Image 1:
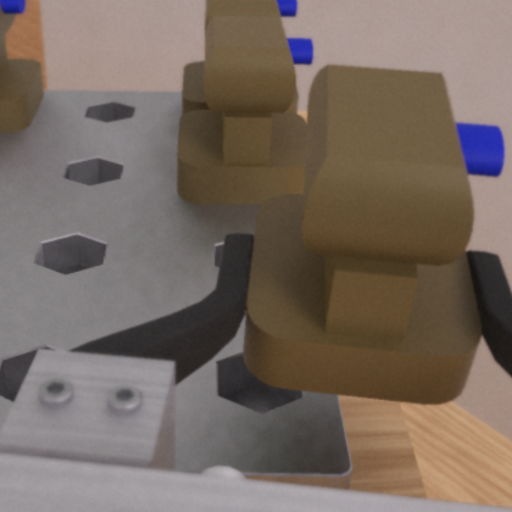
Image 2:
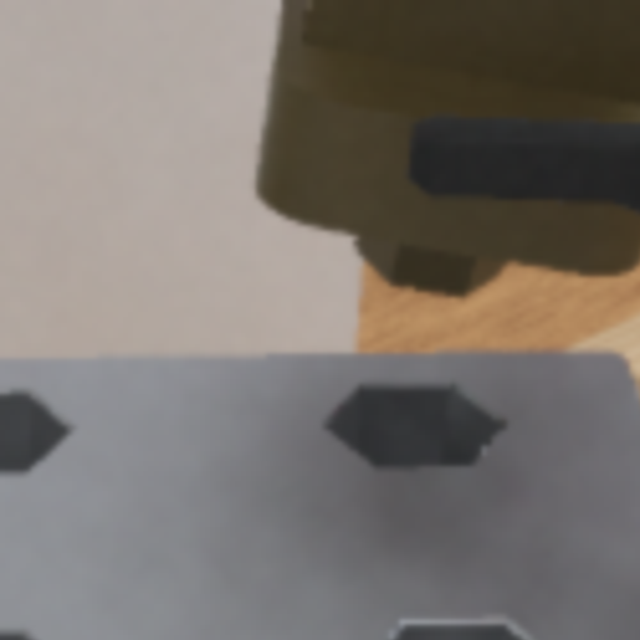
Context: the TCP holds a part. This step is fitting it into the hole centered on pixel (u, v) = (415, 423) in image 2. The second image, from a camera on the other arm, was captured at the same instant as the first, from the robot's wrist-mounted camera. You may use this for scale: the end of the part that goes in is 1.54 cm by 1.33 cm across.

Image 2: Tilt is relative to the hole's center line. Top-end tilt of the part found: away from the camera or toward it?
The top end is tilted 2° away from the camera.
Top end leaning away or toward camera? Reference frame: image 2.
away
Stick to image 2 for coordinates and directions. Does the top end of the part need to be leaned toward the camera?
Yes
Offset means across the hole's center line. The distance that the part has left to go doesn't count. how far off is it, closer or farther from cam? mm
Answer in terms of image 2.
farther, 15 mm
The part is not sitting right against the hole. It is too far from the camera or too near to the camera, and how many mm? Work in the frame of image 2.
Too far from the camera, by 15 mm.
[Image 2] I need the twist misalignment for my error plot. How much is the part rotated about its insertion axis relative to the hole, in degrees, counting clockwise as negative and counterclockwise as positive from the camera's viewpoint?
-7°
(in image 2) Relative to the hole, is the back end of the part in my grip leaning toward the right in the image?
Yes
